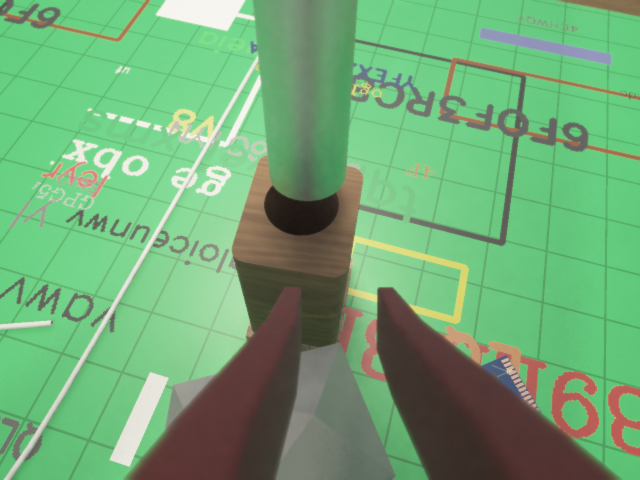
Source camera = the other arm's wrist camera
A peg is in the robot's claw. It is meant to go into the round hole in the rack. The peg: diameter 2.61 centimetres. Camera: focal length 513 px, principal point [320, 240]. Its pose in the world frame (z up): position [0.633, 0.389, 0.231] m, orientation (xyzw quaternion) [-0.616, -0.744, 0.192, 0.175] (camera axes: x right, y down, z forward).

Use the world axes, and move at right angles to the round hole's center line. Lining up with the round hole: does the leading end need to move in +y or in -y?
-y
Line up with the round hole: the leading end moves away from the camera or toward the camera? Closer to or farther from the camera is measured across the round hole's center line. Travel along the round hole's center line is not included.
Toward
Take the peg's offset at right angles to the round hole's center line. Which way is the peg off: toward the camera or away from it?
Away from the camera, 4 mm.
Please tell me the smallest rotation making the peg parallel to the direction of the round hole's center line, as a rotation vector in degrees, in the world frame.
[-2, 8, 0]
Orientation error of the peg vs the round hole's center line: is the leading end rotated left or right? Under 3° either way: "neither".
neither
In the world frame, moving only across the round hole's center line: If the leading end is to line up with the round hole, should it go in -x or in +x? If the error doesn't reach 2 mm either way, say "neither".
+x
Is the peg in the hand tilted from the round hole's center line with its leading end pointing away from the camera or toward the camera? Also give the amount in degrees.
8° toward
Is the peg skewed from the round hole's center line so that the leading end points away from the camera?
No
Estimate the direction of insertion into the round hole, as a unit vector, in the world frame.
[0.00, 0.00, -1.00]
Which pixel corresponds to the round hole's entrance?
[301, 203]
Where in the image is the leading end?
[307, 172]
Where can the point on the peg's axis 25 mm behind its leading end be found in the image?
[307, 112]
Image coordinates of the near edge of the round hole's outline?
[301, 235]
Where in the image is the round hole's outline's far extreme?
[301, 173]
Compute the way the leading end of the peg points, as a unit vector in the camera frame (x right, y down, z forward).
[-0.01, 0.62, 0.79]
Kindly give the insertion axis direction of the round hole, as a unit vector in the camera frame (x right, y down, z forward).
[-0.02, 0.50, 0.86]
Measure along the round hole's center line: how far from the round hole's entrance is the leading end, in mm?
12 mm
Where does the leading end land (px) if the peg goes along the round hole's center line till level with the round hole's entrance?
[307, 193]
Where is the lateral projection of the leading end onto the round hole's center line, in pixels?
[301, 183]
